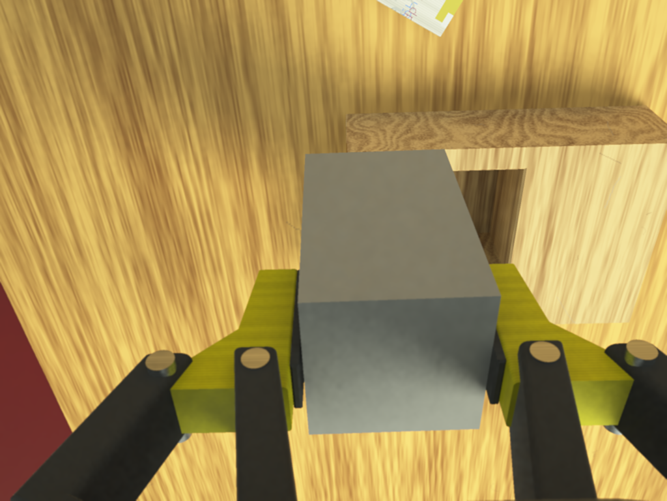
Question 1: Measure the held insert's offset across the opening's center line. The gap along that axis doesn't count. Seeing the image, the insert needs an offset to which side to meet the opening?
The right
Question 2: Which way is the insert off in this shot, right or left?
It's off to the left.
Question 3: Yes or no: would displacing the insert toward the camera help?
No
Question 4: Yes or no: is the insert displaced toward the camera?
Yes
